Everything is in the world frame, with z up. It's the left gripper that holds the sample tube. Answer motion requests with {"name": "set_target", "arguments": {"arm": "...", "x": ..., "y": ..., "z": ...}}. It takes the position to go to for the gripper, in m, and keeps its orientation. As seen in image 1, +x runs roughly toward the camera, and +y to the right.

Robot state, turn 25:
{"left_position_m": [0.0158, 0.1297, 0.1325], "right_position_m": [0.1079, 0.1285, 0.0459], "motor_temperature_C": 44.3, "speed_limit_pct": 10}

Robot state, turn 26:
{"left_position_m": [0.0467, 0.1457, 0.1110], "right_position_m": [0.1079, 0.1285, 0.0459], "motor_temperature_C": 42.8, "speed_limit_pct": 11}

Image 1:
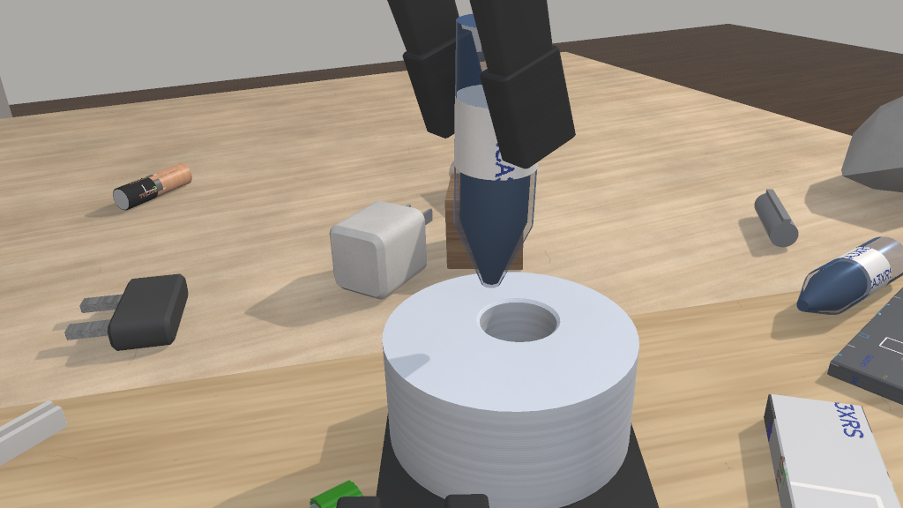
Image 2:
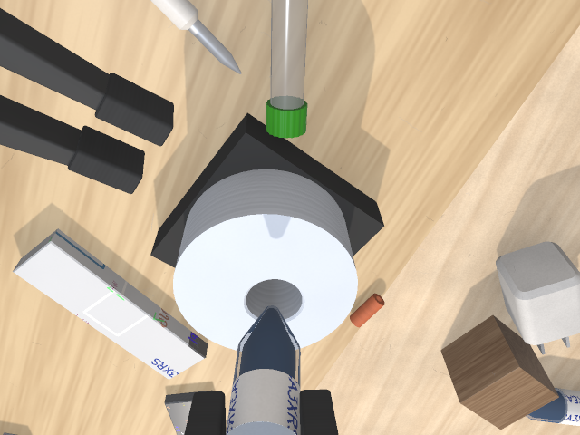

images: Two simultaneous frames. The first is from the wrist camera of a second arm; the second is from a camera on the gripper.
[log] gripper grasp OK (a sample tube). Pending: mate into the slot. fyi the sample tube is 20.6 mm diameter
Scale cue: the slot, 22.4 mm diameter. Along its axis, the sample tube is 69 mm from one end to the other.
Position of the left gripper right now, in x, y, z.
[0.0467, 0.1457, 0.1110]
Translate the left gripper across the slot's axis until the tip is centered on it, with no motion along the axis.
{"name": "set_target", "arguments": {"arm": "left", "x": 0.0391, "y": 0.1535, "z": 0.1110}}
